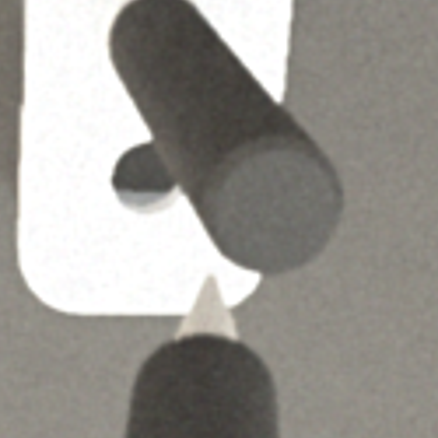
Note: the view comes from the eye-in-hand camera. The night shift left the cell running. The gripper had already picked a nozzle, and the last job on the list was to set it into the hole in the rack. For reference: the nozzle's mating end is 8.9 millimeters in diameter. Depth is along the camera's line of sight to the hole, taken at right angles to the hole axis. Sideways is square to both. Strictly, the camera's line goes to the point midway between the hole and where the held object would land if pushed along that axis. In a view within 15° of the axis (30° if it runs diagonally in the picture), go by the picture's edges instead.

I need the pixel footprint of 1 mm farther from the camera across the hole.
7.7
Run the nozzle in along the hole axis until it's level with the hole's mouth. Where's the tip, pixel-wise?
(156, 177)
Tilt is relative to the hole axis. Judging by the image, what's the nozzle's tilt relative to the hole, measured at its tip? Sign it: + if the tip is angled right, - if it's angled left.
9°
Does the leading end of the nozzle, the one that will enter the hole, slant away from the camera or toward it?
away
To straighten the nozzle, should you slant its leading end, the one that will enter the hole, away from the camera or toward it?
toward
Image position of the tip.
(210, 278)
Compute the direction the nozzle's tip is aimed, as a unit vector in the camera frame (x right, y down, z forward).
[0.06, -0.40, 0.91]
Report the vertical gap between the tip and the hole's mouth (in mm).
36 mm
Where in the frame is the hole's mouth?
(148, 178)
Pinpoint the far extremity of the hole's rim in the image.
(166, 212)
